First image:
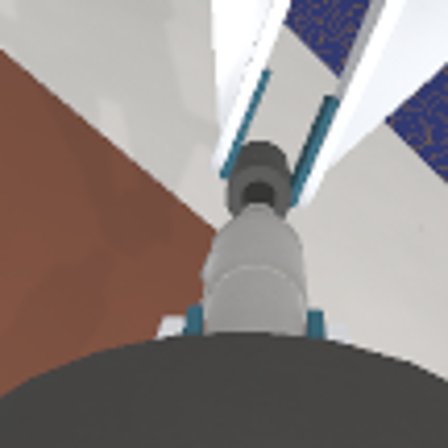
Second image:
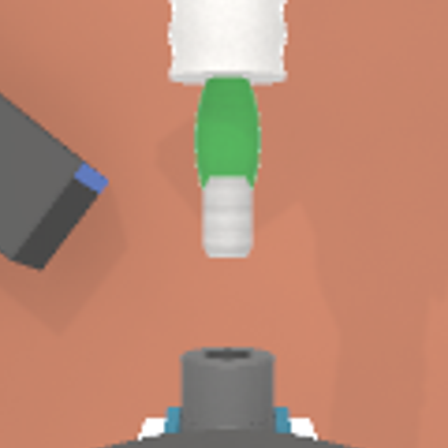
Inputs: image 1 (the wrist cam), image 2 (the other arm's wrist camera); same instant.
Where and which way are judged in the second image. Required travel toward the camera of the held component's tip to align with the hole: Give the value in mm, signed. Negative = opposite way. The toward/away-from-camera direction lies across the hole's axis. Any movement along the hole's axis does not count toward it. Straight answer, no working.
0.0
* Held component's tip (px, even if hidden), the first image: [258, 217]
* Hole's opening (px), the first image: [258, 198]
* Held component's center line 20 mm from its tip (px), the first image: [257, 252]
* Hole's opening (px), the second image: [227, 354]
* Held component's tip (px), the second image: [227, 256]
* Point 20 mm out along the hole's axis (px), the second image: [227, 202]
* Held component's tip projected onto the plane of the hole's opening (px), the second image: [227, 354]
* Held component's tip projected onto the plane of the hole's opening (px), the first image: [258, 198]
